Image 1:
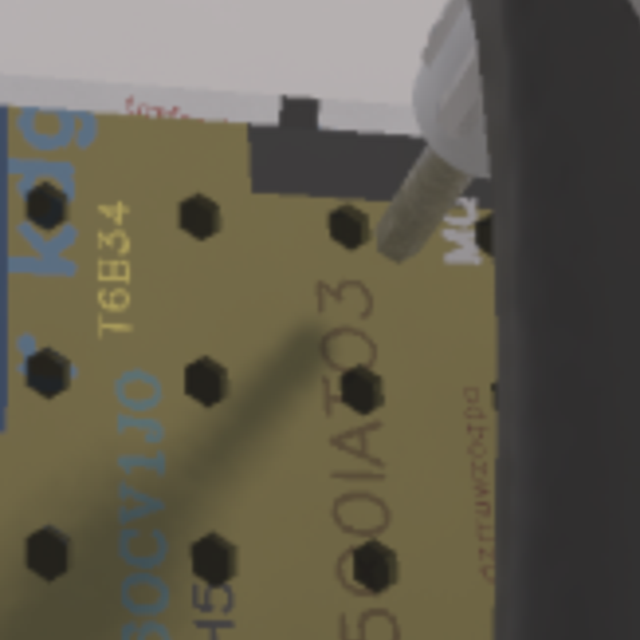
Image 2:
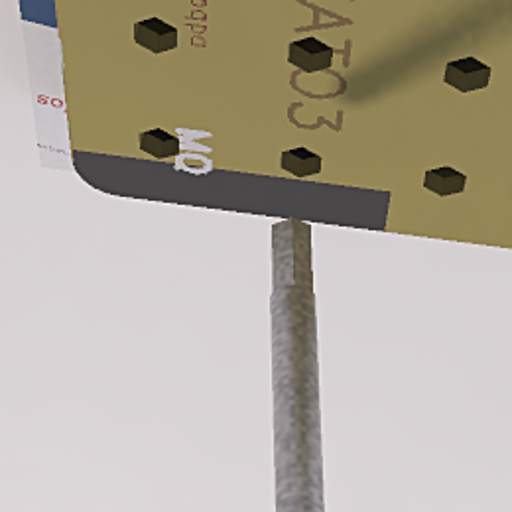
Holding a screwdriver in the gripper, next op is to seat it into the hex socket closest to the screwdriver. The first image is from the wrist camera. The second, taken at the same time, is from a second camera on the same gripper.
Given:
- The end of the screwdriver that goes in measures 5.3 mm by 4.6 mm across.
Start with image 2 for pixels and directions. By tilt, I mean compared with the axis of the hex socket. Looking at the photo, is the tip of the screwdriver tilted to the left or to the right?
To the left.
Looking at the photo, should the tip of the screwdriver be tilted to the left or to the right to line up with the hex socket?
To the right.
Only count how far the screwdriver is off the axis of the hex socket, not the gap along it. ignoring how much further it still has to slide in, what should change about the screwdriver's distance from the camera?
make it farther
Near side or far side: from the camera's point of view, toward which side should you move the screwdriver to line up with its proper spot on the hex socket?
Far side
